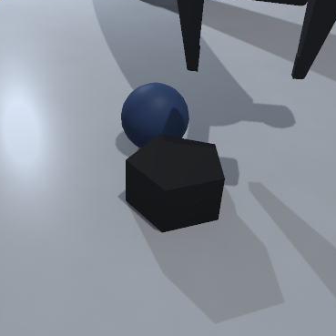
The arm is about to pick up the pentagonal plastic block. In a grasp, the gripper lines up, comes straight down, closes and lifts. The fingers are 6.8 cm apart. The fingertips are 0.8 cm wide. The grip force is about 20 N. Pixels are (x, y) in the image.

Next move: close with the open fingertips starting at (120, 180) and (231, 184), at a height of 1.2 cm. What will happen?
It's held firmly, and lifts cleanly.
